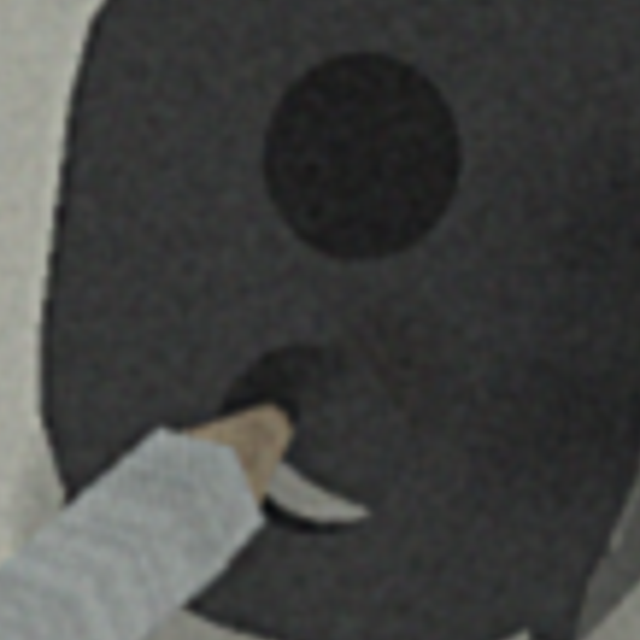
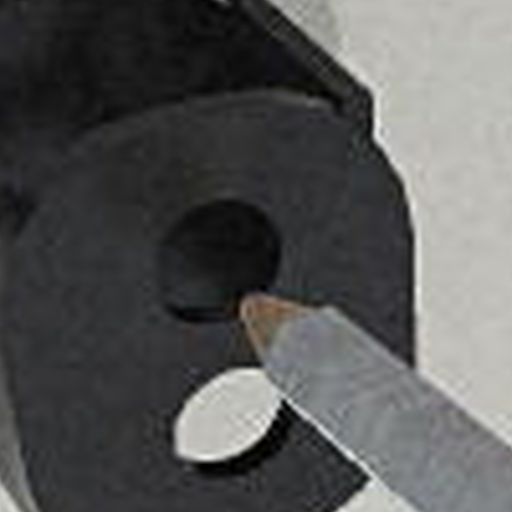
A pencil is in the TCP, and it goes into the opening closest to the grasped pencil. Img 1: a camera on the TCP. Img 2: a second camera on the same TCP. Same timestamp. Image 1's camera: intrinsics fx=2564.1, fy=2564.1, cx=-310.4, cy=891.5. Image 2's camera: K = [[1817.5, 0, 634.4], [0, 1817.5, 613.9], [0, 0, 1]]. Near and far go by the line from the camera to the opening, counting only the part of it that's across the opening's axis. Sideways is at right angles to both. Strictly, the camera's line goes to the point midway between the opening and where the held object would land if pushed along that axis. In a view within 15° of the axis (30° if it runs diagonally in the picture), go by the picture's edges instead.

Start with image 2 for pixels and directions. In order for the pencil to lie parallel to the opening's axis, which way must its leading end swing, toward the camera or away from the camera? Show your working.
If it were straight, the pencil would be seen about 39° from end-on
It's seen about 32° from end-on
Its back end leans 39 - 32 = 7° toward the camera, so its leading end points away from the camera
Answer: toward

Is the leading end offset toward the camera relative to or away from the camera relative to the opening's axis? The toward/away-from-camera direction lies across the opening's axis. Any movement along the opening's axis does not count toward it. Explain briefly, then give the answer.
Image 2: leading end at (236, 293), opening at (218, 263)
Image 1: leading end at (293, 406), opening at (307, 441)
Let g be the gap along the axis, d the offset away from image 2's camera, and s the offset to the right in image 2
s ≈ -0.6 mm
In image 2 it looks 3.1 mm out along the axis: 0.61 g + 0.79 d = 3.1
In image 1 it looks -2.4 mm across the axis (down is positive): -0.96 d - 0.29 s = -2.4
Solving: g = 1.6 mm, d = 2.7 mm
Answer: away
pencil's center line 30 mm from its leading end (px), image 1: (76, 603)
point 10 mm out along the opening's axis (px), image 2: (266, 317)
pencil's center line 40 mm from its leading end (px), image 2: (457, 478)
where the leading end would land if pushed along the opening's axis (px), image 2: (229, 285)
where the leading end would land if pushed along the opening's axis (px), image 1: (303, 400)

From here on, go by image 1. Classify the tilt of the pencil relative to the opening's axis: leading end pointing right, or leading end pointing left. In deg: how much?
right, 1°

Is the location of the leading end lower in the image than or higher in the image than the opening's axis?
higher
